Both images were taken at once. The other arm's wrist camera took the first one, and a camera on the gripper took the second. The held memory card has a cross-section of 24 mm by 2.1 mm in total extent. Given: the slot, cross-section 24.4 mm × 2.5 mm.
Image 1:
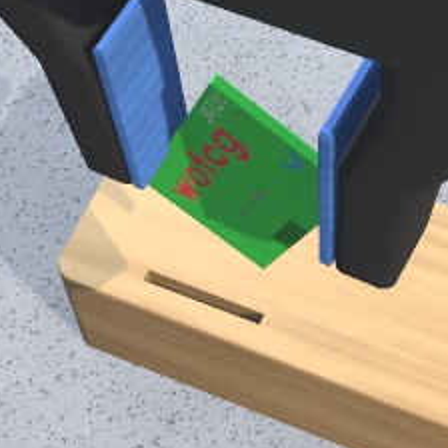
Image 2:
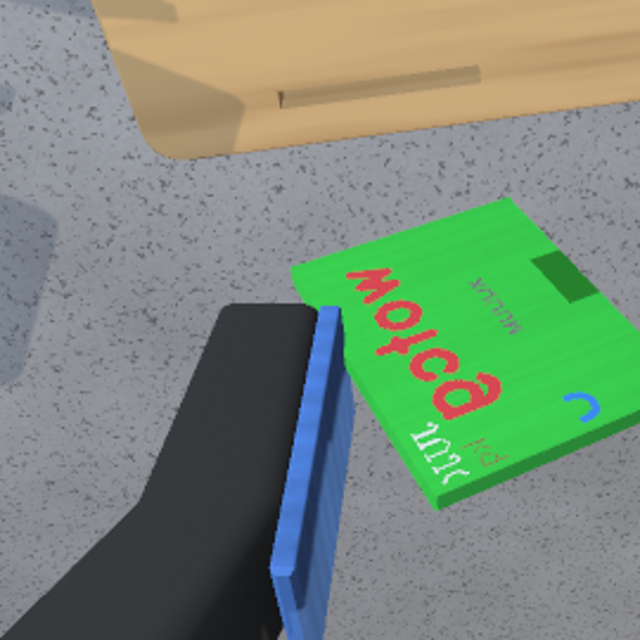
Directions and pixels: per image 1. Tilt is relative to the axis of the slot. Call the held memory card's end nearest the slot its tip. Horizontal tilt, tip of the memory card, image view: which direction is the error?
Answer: Left
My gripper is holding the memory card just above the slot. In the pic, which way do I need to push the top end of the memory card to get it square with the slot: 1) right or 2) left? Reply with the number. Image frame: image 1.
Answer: 2
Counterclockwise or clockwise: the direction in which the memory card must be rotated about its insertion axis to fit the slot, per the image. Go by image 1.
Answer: counterclockwise
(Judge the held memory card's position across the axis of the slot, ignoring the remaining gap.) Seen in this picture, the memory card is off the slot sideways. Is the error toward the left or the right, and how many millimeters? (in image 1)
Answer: Toward the right, 1.5 mm
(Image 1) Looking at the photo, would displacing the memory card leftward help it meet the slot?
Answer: Yes
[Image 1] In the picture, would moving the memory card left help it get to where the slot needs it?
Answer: Yes
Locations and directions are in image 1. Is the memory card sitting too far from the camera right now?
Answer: No
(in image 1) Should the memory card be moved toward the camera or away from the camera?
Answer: away from the camera
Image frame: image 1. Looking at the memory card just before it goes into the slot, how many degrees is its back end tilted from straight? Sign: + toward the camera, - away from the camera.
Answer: +12°
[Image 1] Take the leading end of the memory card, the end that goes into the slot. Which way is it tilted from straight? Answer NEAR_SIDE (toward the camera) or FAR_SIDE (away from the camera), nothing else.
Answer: FAR_SIDE
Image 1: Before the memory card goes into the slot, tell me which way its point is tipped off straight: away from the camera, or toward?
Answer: Away
